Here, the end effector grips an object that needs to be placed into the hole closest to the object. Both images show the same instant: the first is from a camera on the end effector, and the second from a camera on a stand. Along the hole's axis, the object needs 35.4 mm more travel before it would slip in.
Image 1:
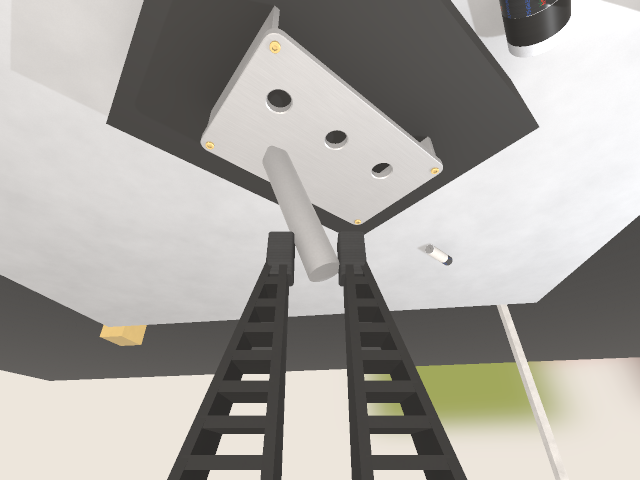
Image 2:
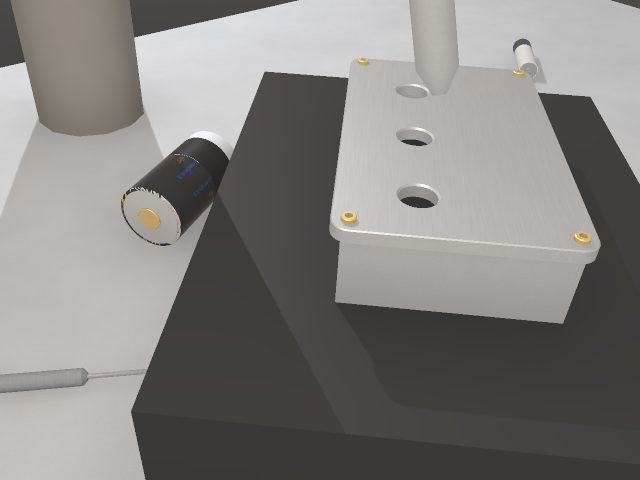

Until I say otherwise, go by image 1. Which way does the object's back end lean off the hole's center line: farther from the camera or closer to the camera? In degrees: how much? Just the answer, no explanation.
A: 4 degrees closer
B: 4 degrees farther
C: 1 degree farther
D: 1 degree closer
A
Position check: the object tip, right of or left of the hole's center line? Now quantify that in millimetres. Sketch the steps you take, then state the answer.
Tip at (271, 149), hole at (279, 102)
Gap along the axis ≈ 35.4 mm
Pushed straight in, it lands at (275, 101)
Its miss has a component of 3.7 px left
Scale that way ≈ 2.0 px/mm
Offset = 3.7 / 2.0 = 1.8 mm
Answer: left, 1.8 mm
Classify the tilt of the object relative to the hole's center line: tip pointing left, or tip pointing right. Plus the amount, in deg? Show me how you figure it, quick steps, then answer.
Tip at (271, 149)
50 mm back along its center line: (309, 235)
If it were straight, that would be at (263, 243)
The difference has a component of 45.1 px right
At about 2.75 px/mm, that's 45.1 / 2.75 = 16.4 mm
Its back end leans asin(16.4 / 50) = 19° that way, so its tip points left
Answer: left, 19 degrees
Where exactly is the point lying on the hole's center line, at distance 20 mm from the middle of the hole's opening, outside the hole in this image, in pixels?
(277, 127)
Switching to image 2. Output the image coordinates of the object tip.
(439, 93)
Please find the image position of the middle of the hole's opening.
(418, 195)
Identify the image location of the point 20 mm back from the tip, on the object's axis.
(433, 19)
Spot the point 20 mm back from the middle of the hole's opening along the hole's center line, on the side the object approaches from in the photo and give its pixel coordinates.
(427, 139)
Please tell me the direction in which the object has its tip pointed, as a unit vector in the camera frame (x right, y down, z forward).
[0.15, 0.92, 0.36]
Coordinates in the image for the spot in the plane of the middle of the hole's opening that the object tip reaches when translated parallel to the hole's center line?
(421, 198)
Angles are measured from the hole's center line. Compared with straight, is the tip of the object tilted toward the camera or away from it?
The tip is tilted 14° toward the camera.
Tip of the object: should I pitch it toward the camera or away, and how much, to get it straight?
Away, 14°
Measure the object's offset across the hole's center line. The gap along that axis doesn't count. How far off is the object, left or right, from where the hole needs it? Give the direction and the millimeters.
1.2 mm right
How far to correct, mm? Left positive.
1.2 mm
